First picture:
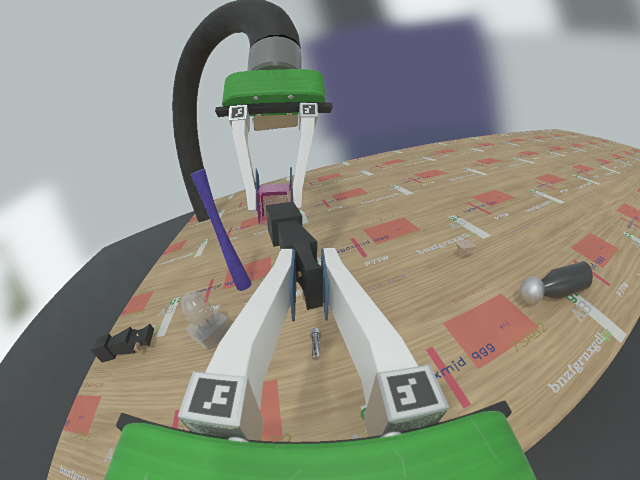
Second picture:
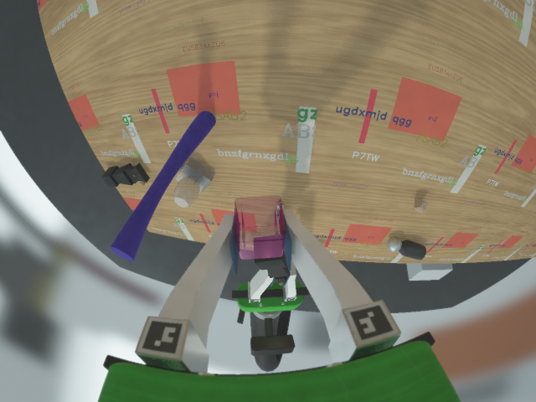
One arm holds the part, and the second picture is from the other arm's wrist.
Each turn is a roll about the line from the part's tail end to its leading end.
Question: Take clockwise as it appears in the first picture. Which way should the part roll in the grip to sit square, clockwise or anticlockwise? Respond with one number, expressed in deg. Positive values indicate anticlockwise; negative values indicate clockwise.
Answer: 1
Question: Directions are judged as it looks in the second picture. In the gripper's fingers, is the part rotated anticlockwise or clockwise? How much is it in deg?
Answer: Anticlockwise, 1°
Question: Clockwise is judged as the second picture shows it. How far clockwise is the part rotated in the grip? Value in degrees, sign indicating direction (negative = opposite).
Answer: -1
